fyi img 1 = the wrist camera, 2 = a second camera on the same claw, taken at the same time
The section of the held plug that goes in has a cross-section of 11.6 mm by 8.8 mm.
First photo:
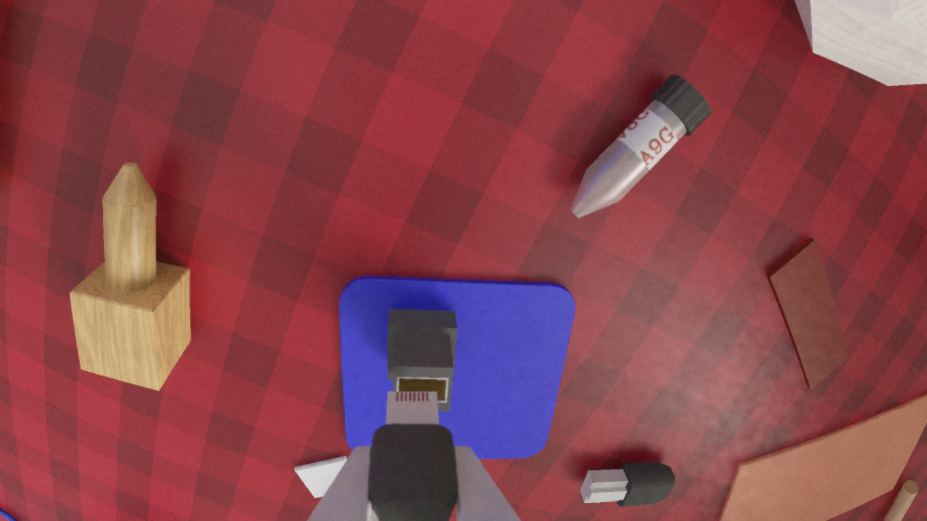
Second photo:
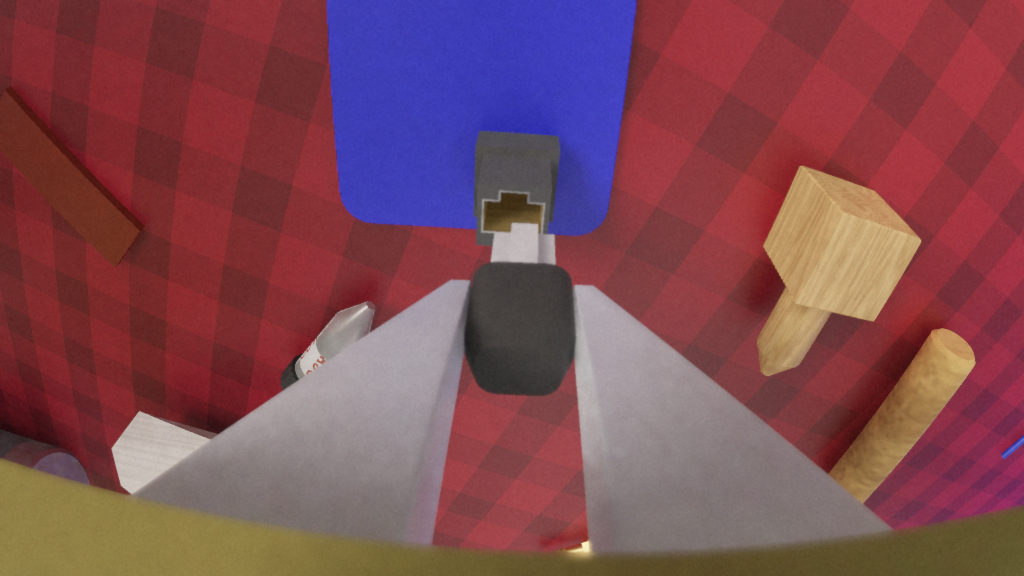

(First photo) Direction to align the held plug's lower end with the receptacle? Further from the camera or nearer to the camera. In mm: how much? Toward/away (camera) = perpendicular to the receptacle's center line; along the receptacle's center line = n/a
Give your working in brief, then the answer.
The first photo: tip at (412, 401), receptacle at (422, 389)
The second photo: tip at (523, 247), receptacle at (512, 217)
Let g be the gap along the axis, d the offset away from the first photo's camera, and s the offset to the right in the first photo
s ≈ -2.5 mm
In the first photo it looks 2.8 mm out along the axis: 0.61 g + 0.79 d + 0.01 s = 2.8
In the second photo it looks 5.6 mm out along the axis: 0.48 g - 0.88 d + 0.05 s = 5.6
Solving: g = 7.7 mm, d = -2.3 mm
Answer: Further, 2.3 mm
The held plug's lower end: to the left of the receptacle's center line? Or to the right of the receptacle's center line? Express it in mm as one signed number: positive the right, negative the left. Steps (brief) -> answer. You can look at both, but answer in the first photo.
Tip at (412, 401), receptacle at (422, 389)
Gap along the axis ≈ 7.7 mm
Pushed straight in, it lands at (412, 382)
Its miss has a component of 9.9 px to the left
Scale that way ≈ 3.94 px/mm
Offset = 9.9 / 3.94 = 2.5 mm
Answer: -2.5
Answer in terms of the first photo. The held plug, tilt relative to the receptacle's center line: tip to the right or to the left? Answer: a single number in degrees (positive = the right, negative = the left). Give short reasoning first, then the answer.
Tip at (412, 401)
30 mm back along its center line: (413, 495)
If it were straight, that would be at (413, 495)
The difference has a component of 0.0 px to the left
At about 5.12 px/mm, that's 0.0 / 5.12 = 0.0 mm
Its back end leans asin(0.0 / 30) = 0° that way
Answer: 0
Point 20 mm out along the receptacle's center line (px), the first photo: (424, 443)
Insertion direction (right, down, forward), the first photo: [-0.08, -0.40, 0.91]
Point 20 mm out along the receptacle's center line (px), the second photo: (508, 271)
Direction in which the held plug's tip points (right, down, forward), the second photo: [0.04, -0.58, 0.81]
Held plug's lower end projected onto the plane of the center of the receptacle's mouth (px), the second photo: (524, 228)
